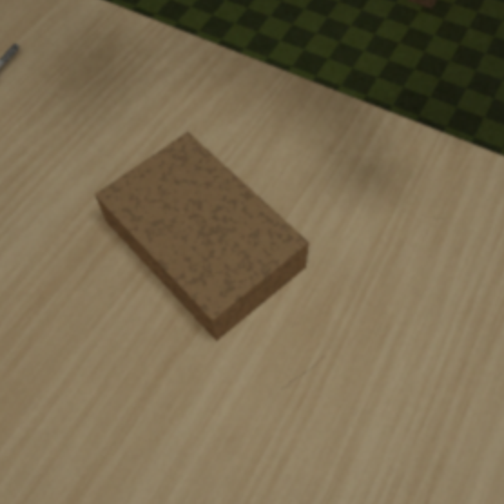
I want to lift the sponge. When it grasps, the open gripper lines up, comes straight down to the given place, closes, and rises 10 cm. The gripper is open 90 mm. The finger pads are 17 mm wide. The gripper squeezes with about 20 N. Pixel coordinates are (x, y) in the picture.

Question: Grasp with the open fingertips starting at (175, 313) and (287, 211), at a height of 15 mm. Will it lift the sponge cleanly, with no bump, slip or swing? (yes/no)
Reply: yes
